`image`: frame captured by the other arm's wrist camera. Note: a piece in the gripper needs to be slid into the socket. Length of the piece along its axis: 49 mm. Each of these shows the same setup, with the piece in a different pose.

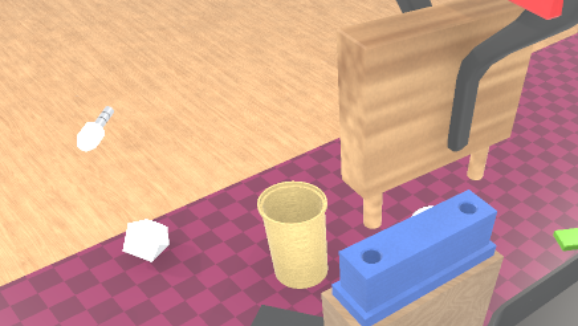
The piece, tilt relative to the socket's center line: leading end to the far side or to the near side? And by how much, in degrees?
0°
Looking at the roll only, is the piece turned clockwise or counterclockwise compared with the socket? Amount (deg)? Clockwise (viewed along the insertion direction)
0°
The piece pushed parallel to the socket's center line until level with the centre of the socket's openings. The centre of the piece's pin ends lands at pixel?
x=422, y=230

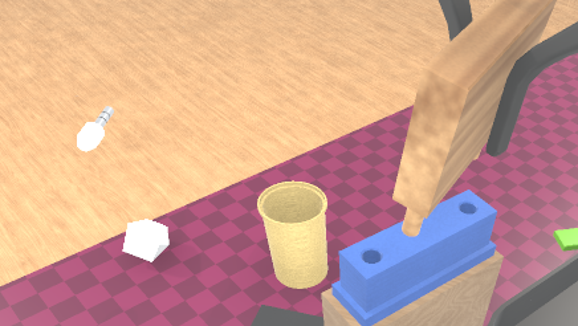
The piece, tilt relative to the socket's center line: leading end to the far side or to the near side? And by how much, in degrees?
far side, 7°
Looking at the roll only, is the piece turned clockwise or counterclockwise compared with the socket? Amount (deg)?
counterclockwise, 22°
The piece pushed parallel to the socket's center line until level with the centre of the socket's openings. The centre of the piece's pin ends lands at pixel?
x=437, y=224

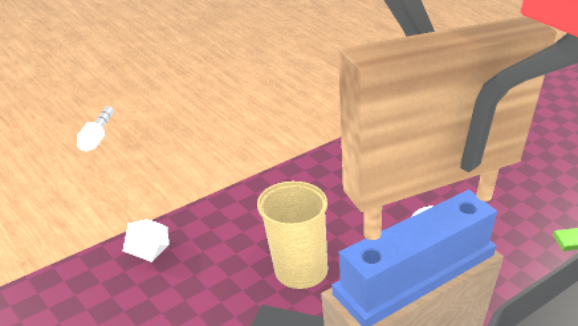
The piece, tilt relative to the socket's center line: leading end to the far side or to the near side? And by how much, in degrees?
0°
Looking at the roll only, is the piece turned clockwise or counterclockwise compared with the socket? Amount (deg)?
clockwise, 8°
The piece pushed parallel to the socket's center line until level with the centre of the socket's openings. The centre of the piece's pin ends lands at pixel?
x=428, y=235

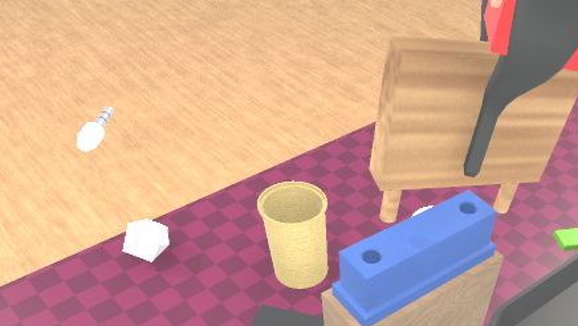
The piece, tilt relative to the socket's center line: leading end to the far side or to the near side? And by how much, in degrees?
near side, 3°
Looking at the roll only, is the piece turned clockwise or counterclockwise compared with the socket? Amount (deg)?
clockwise, 19°
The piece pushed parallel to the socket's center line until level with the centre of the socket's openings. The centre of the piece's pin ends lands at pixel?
x=445, y=221

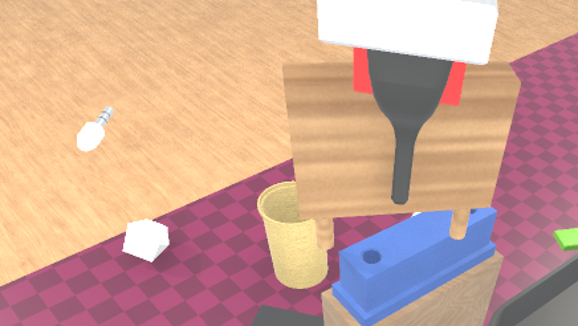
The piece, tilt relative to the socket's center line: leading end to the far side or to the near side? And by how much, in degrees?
0°
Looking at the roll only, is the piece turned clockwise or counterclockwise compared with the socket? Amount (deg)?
clockwise, 28°
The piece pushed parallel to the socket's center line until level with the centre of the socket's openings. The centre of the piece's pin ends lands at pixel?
x=392, y=246

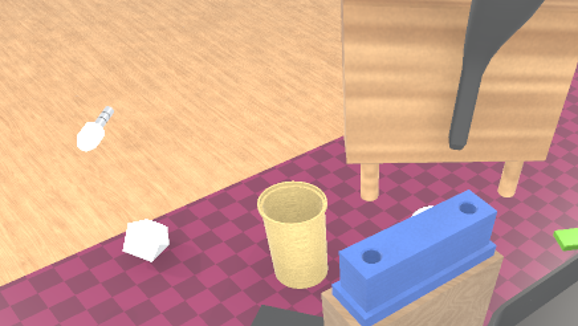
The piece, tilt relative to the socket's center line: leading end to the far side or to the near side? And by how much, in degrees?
0°
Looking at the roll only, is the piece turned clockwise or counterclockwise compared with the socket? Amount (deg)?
clockwise, 31°
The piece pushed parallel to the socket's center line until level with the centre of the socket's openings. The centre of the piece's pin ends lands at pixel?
x=432, y=238
